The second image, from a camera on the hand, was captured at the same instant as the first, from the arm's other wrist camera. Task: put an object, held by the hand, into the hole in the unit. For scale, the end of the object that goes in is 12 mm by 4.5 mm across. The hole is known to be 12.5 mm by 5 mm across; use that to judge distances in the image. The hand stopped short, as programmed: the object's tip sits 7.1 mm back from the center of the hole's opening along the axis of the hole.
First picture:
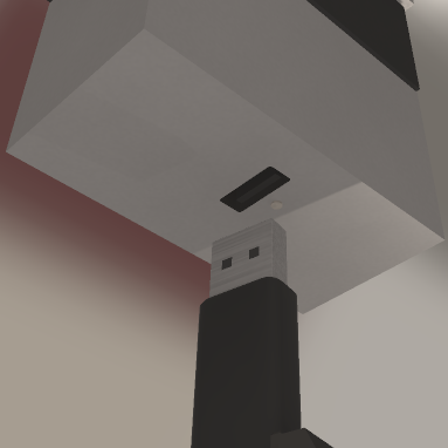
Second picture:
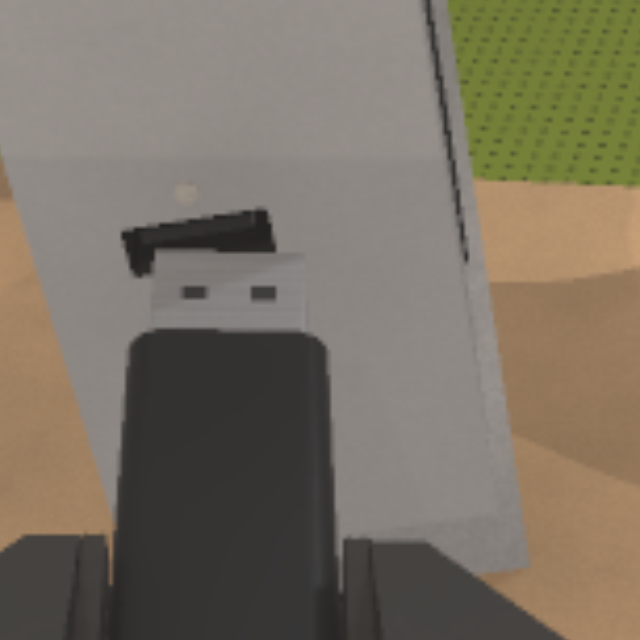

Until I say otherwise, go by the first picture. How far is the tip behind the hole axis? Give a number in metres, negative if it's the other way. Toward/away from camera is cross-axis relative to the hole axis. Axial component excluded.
0.003
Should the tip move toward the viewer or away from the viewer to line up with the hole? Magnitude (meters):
toward, 0.003 m
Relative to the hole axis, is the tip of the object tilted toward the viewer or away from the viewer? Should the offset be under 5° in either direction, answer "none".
none
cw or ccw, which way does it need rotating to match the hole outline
ccw
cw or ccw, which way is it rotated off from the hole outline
cw
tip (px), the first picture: [248, 236]
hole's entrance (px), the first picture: [254, 190]
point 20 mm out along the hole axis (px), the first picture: [253, 292]
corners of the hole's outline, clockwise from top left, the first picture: [218, 200], [270, 165], [291, 179], [239, 213]
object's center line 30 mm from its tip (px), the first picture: [246, 410]
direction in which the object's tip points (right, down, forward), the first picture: [0.00, -0.72, 0.69]
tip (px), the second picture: [229, 272]
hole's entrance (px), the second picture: [199, 243]
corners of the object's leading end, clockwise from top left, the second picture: [154, 248], [305, 251], [303, 296], [154, 294]
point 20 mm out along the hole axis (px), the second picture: [193, 397]
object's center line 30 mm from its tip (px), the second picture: [225, 533]
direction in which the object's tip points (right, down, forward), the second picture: [0.00, -0.60, 0.80]
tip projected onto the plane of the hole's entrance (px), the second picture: [230, 221]
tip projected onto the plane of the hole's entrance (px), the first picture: [249, 202]
